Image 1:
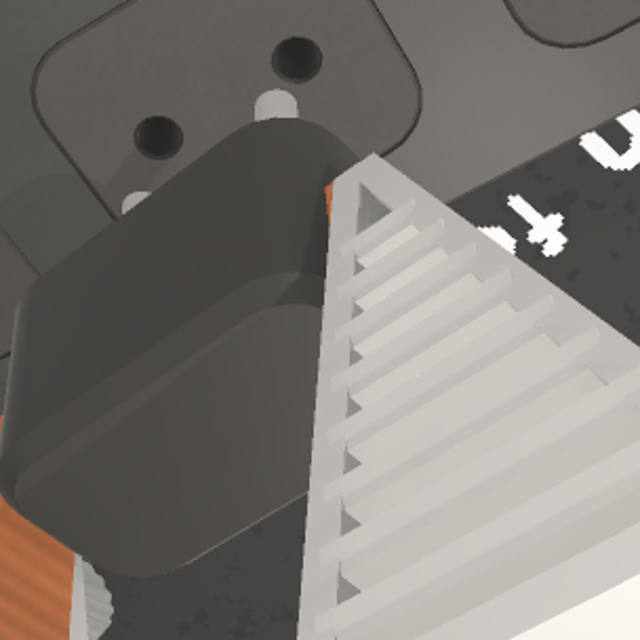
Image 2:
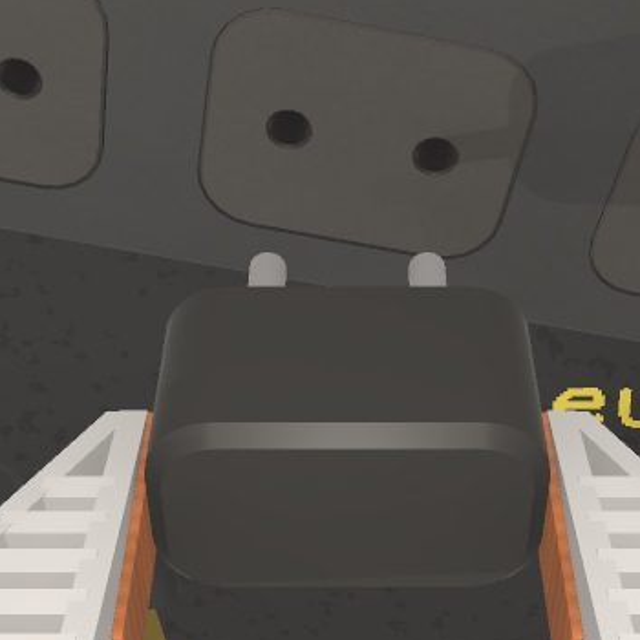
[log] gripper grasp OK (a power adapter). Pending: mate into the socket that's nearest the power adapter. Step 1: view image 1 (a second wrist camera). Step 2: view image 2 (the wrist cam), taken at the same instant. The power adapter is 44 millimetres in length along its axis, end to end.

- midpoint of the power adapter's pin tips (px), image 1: (207, 156)
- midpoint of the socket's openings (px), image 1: (226, 99)
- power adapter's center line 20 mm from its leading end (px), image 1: (208, 276)
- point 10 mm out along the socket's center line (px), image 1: (226, 140)
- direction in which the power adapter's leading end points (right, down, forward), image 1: [0.00, -0.68, 0.73]
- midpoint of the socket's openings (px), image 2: (362, 143)
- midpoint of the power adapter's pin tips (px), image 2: (347, 265)
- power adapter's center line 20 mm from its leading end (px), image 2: (347, 368)
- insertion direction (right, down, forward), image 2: [0.07, -0.74, 0.66]
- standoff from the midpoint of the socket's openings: 0.020 m
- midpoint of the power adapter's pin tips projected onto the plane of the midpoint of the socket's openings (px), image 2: (357, 167)
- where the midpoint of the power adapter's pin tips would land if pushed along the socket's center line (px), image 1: (208, 74)

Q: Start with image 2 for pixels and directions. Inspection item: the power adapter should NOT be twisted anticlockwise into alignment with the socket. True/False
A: True

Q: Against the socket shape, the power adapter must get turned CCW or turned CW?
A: CW

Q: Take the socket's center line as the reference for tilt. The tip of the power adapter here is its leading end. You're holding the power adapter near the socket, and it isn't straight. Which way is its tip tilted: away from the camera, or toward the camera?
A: away

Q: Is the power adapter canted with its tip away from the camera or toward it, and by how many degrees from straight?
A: Tip away from the camera, 5.8°

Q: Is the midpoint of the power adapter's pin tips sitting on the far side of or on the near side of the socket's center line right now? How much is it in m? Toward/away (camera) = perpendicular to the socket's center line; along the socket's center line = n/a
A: 0.004 m to the far side

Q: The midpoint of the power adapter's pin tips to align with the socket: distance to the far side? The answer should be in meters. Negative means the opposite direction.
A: -0.004

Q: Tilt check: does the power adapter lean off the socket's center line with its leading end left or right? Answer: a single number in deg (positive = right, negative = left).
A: -3.4

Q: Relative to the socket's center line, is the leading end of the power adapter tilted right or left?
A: left

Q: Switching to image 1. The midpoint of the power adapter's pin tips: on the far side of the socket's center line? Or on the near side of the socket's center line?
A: near side

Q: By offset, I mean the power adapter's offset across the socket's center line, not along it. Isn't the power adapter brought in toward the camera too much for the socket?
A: Yes
